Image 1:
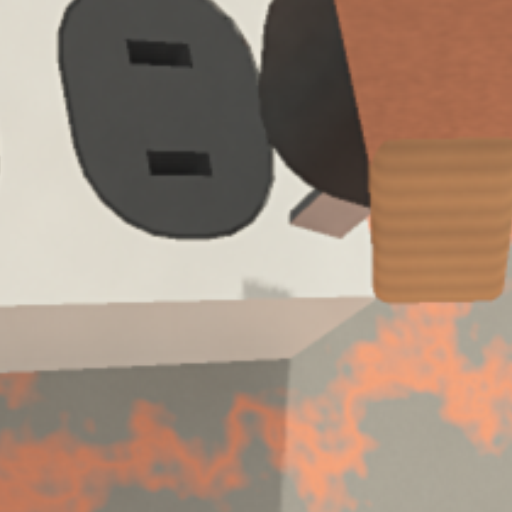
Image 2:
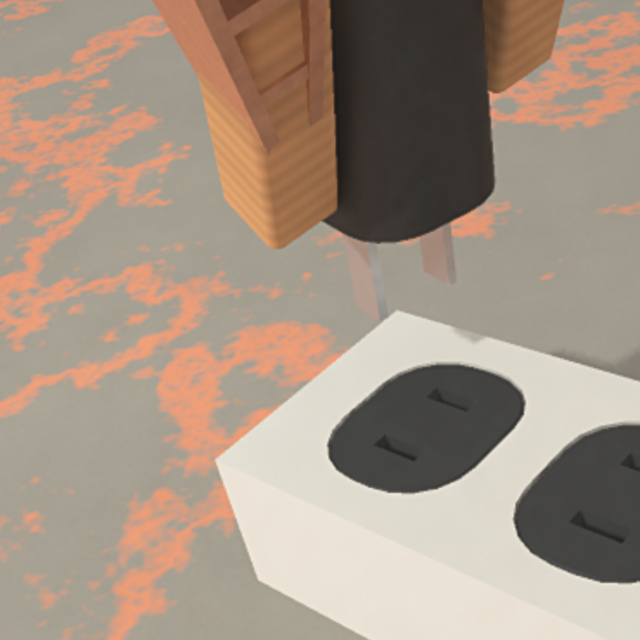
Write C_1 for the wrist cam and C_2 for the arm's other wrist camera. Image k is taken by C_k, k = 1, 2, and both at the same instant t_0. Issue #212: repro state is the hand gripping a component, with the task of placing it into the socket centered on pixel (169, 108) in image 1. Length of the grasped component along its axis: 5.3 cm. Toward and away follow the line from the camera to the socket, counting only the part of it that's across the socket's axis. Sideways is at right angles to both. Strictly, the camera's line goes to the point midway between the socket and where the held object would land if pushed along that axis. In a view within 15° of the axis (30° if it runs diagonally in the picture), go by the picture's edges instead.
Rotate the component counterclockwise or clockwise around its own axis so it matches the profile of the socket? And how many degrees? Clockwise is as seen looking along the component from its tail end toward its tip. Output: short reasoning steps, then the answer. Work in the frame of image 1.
Across its tip, its midline runs from (291, 164) to (343, 179)
Matched to the socket, that would run from (292, 171) to (343, 172)
So it's rolled about 16° clockwise
=> 16° counterclockwise
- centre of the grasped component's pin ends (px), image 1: (317, 172)
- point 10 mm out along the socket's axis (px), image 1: (201, 67)
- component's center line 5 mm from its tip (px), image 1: (337, 153)
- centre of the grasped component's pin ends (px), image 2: (407, 296)
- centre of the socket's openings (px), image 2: (426, 422)
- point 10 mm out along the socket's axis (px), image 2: (417, 366)
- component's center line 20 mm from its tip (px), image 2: (387, 168)
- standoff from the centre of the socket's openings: 11.7 mm
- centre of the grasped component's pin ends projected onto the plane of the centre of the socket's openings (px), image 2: (417, 361)
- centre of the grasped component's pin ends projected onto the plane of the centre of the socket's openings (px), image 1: (274, 212)
